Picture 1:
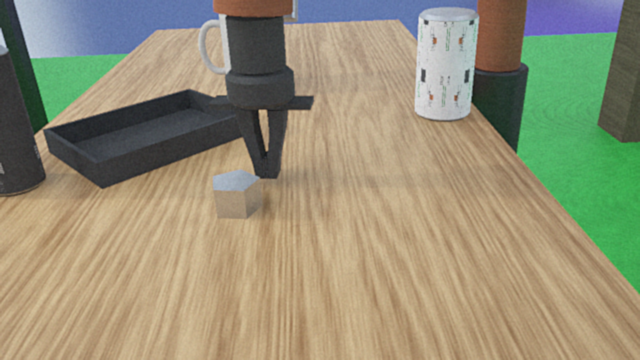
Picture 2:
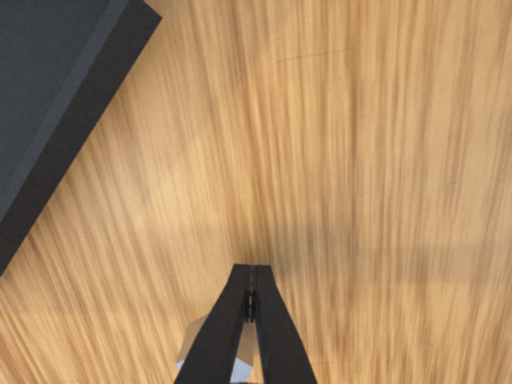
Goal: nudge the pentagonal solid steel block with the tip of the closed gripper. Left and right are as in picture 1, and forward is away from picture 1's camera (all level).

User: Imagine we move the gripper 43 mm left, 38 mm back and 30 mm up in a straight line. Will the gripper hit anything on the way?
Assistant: Yes.
